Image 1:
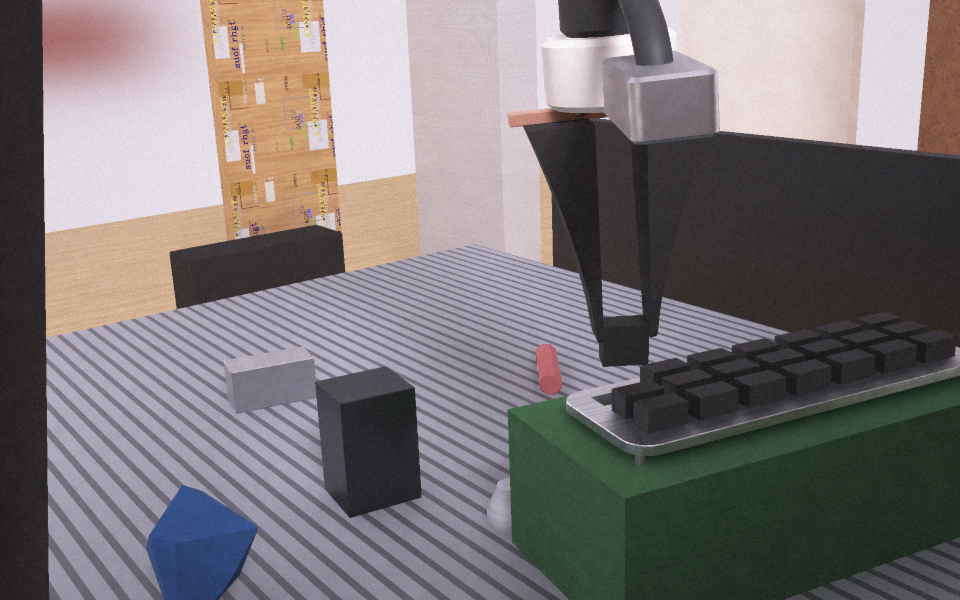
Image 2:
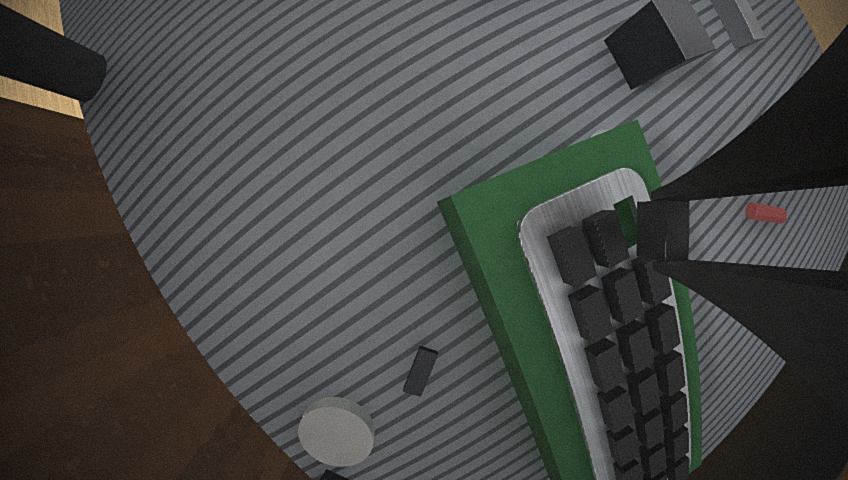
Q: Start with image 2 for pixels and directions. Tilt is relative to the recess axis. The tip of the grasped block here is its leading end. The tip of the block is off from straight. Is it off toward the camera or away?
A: away
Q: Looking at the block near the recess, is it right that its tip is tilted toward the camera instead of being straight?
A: No
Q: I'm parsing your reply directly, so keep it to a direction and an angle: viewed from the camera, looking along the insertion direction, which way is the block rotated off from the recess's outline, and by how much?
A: clockwise 22°
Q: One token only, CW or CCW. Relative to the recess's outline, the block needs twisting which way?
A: CCW
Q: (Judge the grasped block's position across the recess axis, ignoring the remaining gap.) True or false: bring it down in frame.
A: False
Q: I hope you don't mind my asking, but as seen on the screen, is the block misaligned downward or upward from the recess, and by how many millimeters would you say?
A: Downward, 2.7 mm
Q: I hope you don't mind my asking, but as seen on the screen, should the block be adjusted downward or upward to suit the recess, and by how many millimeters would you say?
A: Upward, 2.7 mm
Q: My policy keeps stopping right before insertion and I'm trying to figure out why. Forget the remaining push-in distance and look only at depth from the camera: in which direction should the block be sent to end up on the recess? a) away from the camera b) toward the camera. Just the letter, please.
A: a
